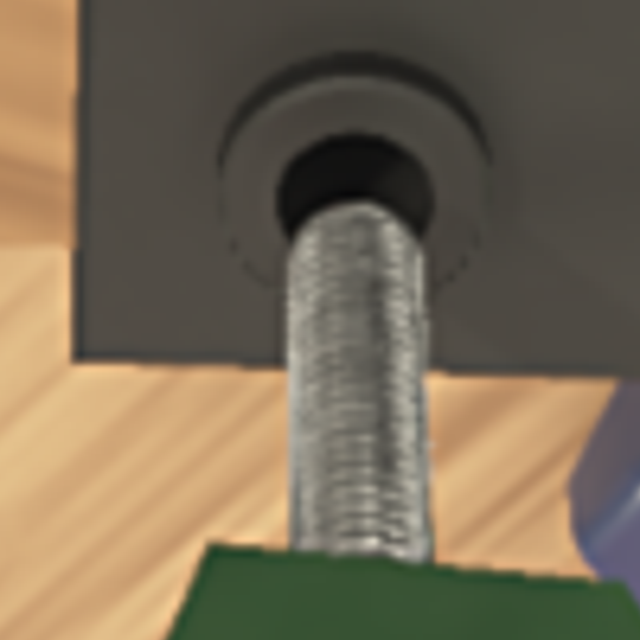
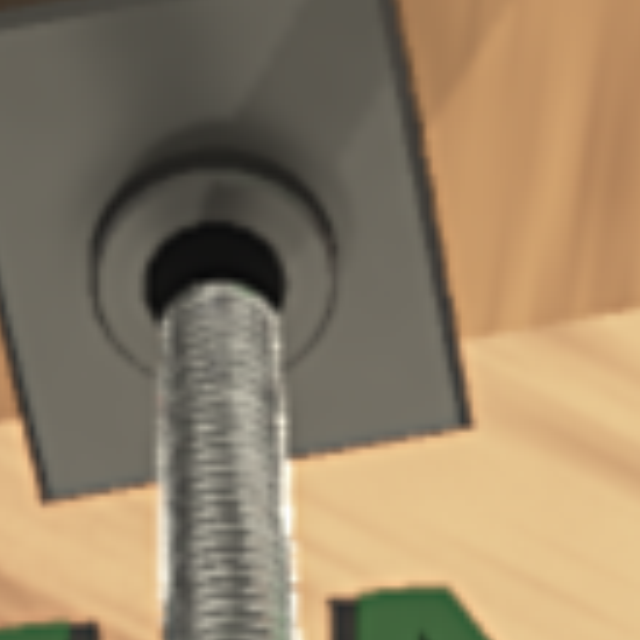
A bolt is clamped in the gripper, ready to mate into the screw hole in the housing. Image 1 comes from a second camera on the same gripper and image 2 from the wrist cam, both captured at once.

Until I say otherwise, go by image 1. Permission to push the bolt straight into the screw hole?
Yes. It's lined up and straight, so slide it straight in.
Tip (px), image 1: [355, 257]
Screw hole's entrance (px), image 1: [354, 201]
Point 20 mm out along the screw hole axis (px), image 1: [359, 456]
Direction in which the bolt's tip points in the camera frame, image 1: [-0.01, -0.38, 0.93]
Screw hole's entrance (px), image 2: [214, 285]
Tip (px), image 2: [218, 332]
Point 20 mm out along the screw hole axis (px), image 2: [225, 504]
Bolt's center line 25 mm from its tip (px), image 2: [229, 627]
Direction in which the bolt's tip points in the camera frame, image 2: [-0.02, -0.34, 0.94]
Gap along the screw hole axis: 4.6 mm
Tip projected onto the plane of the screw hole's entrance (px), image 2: [216, 285]
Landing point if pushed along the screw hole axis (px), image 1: [354, 203]
